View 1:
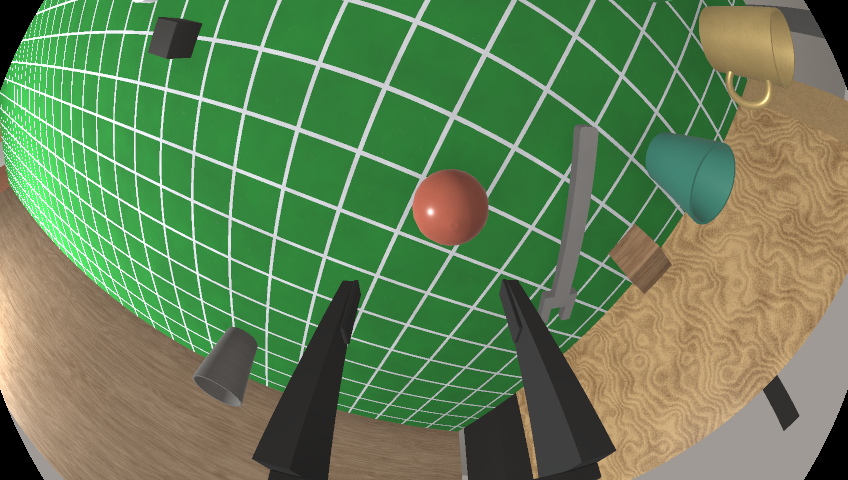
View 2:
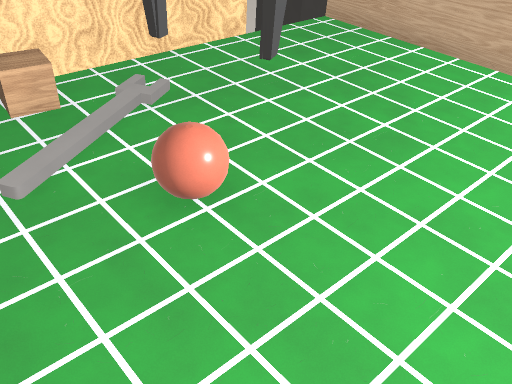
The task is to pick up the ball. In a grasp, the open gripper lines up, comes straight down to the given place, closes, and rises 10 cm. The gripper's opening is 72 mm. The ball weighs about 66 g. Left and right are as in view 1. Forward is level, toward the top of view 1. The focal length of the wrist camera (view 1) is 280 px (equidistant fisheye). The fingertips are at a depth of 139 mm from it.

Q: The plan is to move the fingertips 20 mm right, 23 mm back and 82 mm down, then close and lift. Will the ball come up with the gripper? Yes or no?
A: No

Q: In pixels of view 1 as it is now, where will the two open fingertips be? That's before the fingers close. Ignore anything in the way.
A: (407, 241) and (496, 240)

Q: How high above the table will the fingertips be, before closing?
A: 39 mm

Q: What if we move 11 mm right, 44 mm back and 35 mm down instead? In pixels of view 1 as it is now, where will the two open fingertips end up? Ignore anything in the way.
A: (392, 301) and (493, 300)

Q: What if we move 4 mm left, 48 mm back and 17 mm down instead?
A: (369, 324) and (477, 323)
